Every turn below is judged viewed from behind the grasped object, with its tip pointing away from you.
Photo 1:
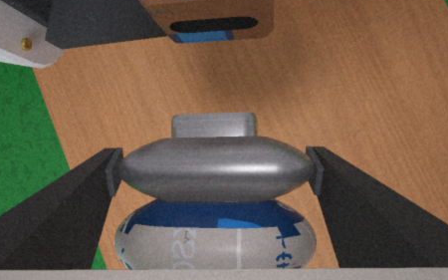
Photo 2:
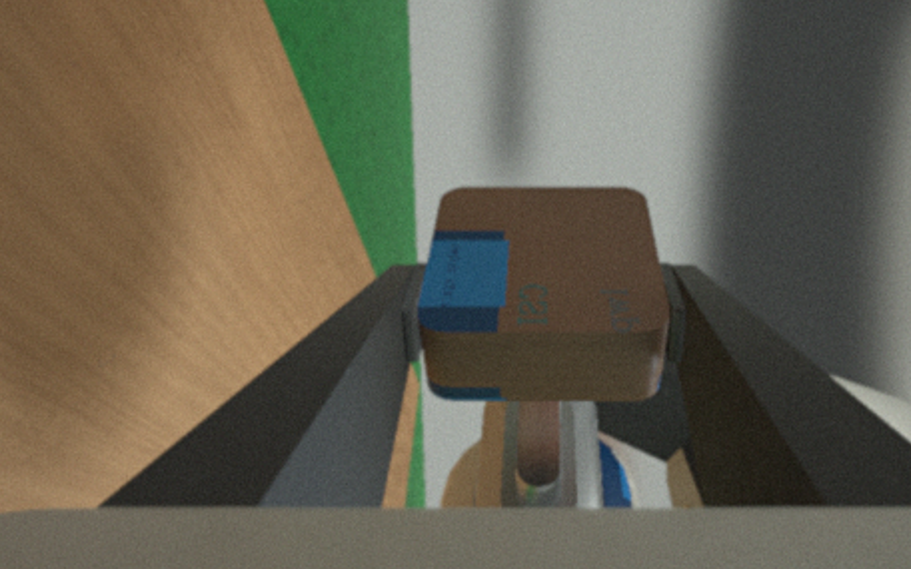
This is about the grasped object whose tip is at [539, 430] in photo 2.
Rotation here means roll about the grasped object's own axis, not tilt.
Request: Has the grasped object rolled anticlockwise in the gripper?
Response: yes
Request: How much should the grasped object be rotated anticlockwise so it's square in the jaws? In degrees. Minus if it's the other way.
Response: -9
